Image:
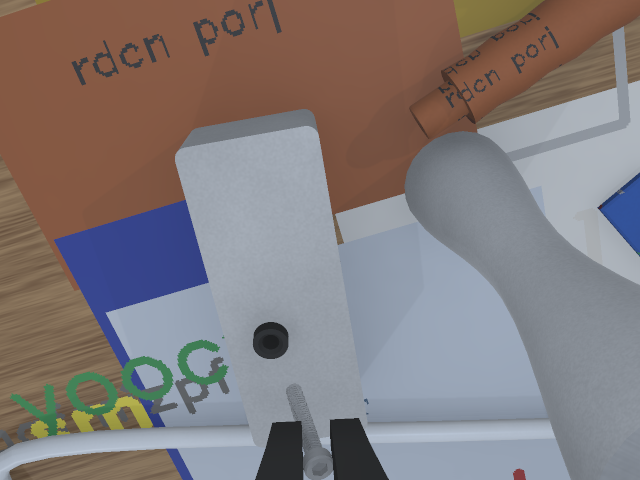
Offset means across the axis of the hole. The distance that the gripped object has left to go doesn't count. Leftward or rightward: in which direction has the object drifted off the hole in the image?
Rightward
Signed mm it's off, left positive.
-5.8 mm
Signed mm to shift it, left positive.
5.8 mm
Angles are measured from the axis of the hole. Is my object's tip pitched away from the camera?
Yes.
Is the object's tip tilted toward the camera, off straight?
No.
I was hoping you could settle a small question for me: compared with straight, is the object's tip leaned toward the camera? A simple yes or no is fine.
No
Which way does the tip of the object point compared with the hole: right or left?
Left
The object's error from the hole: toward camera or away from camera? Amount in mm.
Away from camera, 8.7 mm.
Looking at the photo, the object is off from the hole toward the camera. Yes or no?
No
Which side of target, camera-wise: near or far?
Far.
